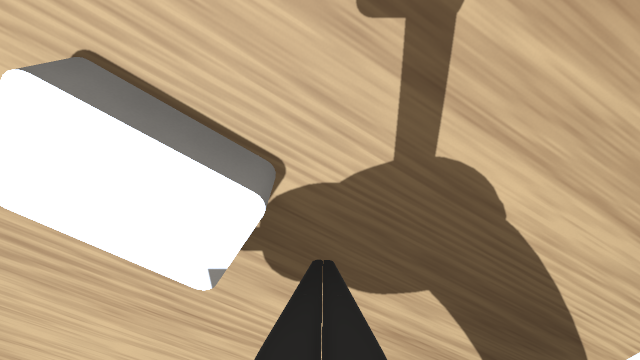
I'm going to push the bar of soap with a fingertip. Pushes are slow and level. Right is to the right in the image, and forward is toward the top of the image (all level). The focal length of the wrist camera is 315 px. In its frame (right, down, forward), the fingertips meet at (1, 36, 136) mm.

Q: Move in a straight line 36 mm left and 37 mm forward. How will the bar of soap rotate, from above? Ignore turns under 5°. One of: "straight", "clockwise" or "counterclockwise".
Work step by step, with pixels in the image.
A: The push goes from (323, 263) to (228, 187).
In the image, it goes mostly left.
The center of mass is at (145, 182). Projected to the push's height, it's at (148, 179).
The push's line passes above the center of mass.
Pushing left, above the center of mass, turns it counterclockwise.
Answer: counterclockwise
